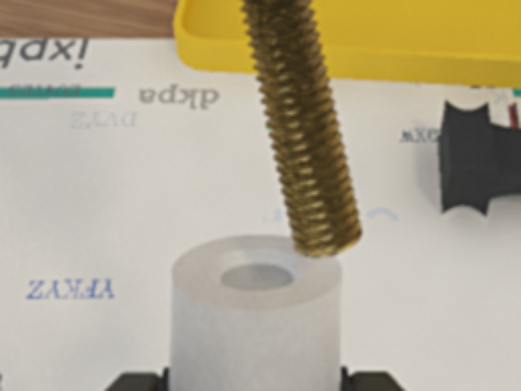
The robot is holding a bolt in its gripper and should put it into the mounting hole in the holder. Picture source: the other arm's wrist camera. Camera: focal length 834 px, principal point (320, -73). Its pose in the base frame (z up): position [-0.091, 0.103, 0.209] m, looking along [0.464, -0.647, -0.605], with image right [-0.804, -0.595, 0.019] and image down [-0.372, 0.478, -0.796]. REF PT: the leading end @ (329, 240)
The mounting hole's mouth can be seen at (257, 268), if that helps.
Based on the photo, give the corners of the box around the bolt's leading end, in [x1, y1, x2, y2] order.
[295, 223, 362, 259]
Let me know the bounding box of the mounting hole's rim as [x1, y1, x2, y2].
[220, 252, 293, 285]
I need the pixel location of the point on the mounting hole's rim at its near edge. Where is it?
(255, 285)
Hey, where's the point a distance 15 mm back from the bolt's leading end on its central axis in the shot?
(300, 110)
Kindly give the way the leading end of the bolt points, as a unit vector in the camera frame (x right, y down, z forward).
[0.21, 0.97, 0.09]
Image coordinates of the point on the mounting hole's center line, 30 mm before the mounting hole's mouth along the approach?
(261, 18)
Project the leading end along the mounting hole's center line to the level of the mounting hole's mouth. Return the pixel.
(327, 300)
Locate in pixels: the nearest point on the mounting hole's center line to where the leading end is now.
(258, 213)
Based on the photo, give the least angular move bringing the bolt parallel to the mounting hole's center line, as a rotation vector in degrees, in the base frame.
[9, -7, -8]
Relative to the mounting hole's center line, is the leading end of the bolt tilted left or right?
Right
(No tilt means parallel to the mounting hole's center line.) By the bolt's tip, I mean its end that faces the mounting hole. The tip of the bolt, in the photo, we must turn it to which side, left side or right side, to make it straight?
left
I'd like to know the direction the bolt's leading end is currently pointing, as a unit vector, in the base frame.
[-0.49, 0.28, -0.83]
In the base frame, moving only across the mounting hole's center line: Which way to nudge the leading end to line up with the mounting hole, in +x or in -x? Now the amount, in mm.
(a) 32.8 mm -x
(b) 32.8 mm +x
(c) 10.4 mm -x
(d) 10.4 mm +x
d
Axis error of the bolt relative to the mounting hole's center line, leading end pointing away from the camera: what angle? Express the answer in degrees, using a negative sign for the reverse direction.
3
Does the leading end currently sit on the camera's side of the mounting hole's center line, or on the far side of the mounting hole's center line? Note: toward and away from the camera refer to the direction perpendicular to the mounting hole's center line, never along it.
Camera's side
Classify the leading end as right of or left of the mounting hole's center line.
Right
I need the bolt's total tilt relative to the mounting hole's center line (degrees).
14
